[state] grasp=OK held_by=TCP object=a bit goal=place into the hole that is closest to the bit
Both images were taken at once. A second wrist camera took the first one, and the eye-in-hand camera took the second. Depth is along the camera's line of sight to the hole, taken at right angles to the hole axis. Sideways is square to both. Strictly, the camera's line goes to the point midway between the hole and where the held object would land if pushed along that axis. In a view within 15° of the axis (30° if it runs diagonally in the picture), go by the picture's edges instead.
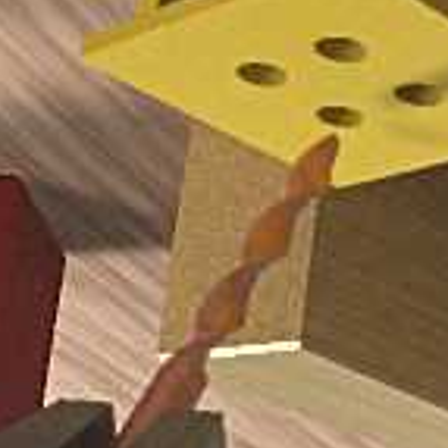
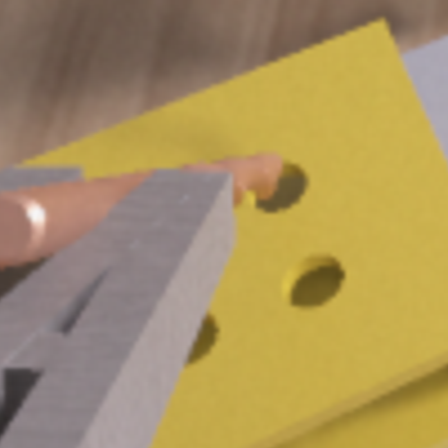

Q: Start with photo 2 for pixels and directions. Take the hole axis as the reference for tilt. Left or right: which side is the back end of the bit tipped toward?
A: Left
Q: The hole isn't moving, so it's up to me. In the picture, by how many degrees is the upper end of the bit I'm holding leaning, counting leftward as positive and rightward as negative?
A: 12°
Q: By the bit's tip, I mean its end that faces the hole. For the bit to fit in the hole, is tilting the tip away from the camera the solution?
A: No
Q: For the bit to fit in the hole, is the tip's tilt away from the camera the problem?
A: Yes
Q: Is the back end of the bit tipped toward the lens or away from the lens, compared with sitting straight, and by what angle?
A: Toward the lens, 32°
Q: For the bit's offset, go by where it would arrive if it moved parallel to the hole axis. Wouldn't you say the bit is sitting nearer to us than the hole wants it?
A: Yes
